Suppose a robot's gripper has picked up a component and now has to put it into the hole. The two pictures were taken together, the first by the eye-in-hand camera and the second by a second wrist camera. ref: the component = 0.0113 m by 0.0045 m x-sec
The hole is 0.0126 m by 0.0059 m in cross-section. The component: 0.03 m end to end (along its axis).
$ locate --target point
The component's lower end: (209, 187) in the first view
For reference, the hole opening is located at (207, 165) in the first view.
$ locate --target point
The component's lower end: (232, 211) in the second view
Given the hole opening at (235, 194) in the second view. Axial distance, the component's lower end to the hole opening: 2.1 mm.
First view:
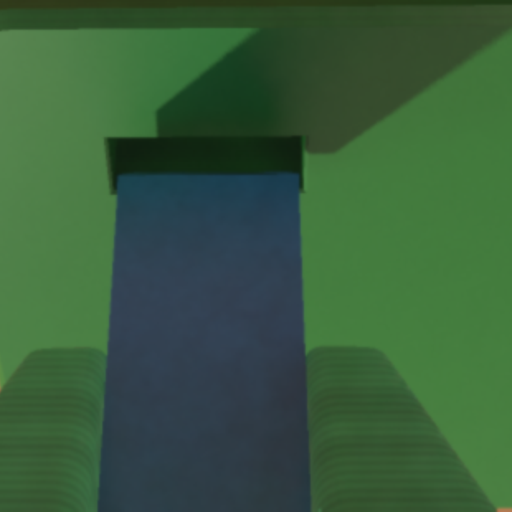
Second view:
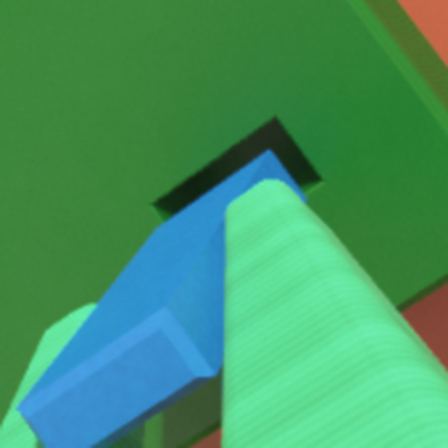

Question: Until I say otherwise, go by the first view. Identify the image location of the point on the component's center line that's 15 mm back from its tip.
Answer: (206, 409)
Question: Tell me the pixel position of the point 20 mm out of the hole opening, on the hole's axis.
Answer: (203, 463)
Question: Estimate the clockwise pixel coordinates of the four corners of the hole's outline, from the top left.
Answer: (106, 139), (305, 137), (303, 191), (113, 192)
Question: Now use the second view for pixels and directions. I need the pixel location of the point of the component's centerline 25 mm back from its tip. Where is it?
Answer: (134, 360)
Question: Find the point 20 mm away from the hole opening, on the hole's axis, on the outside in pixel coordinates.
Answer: (163, 299)
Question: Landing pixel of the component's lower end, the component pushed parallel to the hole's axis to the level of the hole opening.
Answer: (238, 202)
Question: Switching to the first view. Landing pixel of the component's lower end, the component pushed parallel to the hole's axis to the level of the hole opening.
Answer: (209, 160)
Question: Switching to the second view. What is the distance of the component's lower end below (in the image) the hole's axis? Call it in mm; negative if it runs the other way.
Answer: 0.6
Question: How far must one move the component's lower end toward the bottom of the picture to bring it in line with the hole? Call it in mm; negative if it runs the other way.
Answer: -0.6
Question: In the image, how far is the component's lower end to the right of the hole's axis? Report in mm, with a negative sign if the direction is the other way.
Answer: 0.3
